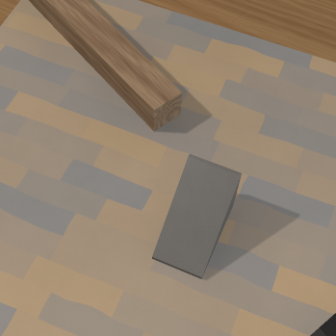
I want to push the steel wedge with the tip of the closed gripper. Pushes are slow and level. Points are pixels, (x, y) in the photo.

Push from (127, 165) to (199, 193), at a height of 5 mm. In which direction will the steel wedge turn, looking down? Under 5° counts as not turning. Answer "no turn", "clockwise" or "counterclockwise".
clockwise
